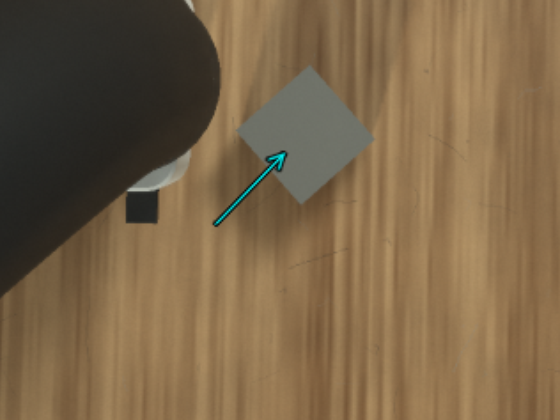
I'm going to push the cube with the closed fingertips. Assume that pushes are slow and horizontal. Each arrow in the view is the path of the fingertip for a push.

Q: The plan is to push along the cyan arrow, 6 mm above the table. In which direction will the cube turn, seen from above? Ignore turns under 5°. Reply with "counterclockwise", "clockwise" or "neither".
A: neither
